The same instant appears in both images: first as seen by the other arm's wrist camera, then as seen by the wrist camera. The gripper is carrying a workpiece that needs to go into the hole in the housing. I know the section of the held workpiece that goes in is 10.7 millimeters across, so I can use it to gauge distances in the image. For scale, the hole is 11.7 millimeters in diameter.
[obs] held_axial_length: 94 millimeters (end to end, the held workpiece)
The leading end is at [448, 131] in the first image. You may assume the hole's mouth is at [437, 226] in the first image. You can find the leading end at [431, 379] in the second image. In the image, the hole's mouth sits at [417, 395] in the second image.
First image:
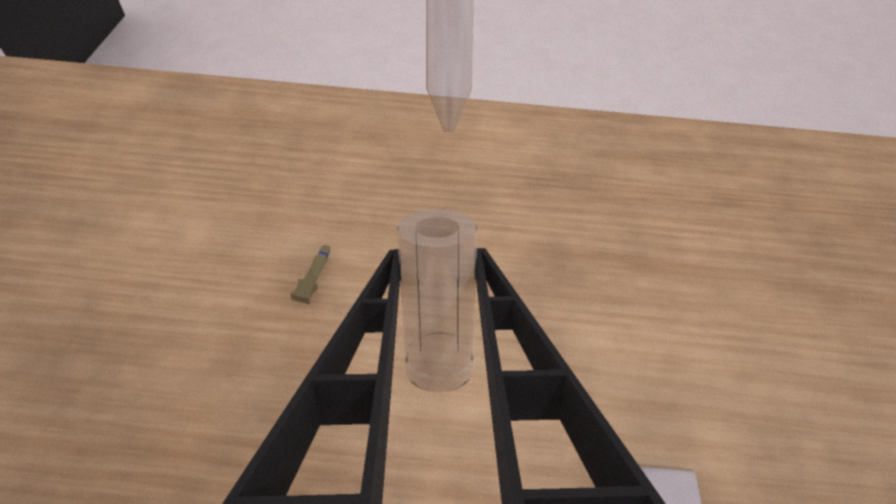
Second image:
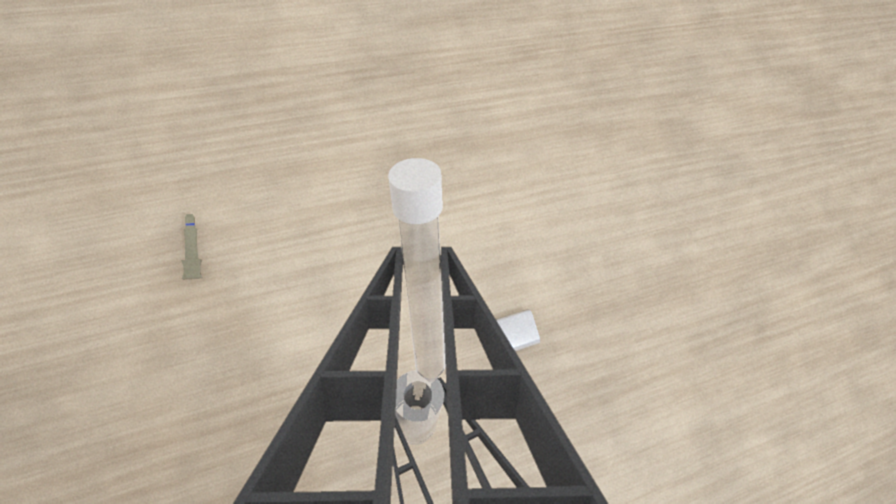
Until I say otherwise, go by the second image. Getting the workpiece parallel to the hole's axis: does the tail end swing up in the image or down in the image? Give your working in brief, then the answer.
Leading end at [431, 379]
50 mm back along its center line: [424, 291]
If it were straight, that would be at [440, 329]
The difference has a component of 39.5 px up in the image
At about 3.14 px/mm, that's 39.5 / 3.14 = 12.6 mm
Its tail end leans asin(12.6 / 50) = 15° that way, so its leading end points down in the image
So: down

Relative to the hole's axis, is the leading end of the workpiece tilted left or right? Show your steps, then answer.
Leading end at [431, 379]
50 mm back along its center line: [424, 291]
If it were straight, that would be at [440, 329]
The difference has a component of 16.7 px left
At about 3.4 px/mm, that's 16.7 / 3.4 = 4.9 mm
Its tail end leans asin(4.9 / 50) = 6° that way, so its leading end points right
So: right

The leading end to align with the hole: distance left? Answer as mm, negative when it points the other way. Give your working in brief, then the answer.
Leading end at [431, 379], hole at [417, 395]
Gap along the axis ≈ 27.3 mm
Pushed straight in, it lands at [428, 398]
Its miss has a component of 10.2 px right
Scale that way ≈ 2.46 px/mm
Offset = 10.2 / 2.46 = 4.1 mm
So: 4.1

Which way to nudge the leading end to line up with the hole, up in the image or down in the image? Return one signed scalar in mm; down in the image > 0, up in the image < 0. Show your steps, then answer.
Leading end at [431, 379], hole at [417, 395]
Gap along the axis ≈ 27.3 mm
Pushed straight in, it lands at [428, 398]
Its miss has a component of 3.4 px down in the image
Scale that way ≈ 2.45 px/mm
Offset = 3.4 / 2.45 = 1.4 mm
So: -1.4
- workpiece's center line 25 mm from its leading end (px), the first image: [449, 17]
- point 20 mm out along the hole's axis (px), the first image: [435, 155]
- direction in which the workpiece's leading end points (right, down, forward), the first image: [-0.01, 0.97, 0.26]
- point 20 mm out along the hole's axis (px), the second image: [419, 381]
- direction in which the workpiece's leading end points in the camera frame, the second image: [0.02, 0.69, 0.72]
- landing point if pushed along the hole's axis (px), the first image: [449, 232]
